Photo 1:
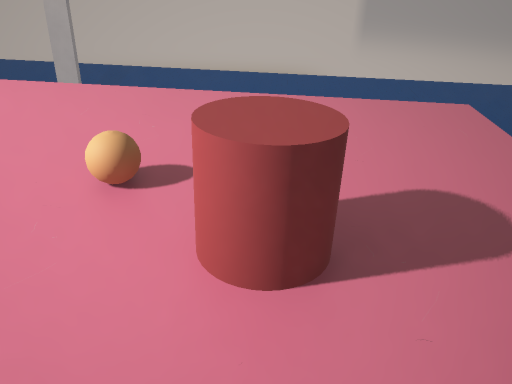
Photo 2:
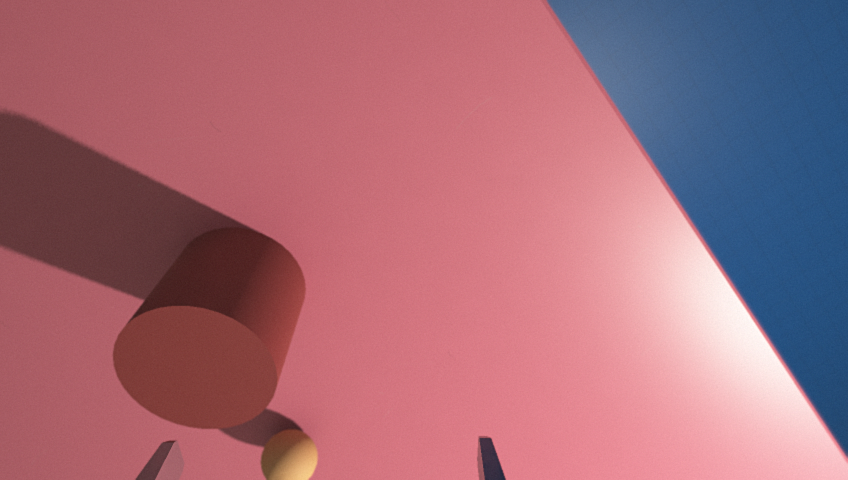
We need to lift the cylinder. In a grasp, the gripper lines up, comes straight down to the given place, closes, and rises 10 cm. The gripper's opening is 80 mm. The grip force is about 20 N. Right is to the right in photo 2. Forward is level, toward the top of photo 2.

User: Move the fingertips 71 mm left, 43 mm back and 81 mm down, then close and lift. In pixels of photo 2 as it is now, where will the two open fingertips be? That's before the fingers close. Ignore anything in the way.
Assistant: [109, 370] and [293, 367]

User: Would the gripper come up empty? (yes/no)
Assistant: no

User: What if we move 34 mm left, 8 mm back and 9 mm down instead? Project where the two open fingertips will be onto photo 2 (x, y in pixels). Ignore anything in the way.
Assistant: [81, 447] and [358, 443]

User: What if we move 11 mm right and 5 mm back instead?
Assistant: [226, 464] and [517, 459]

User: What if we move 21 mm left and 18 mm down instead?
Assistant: [132, 403] and [401, 400]

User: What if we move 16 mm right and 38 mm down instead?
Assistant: [274, 357] and [515, 354]

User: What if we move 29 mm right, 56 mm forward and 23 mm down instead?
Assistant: [280, 226] and [590, 222]

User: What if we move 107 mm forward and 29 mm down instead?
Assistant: [129, 11] and [487, 8]

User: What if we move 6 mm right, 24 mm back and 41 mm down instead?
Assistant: [255, 404] and [480, 401]
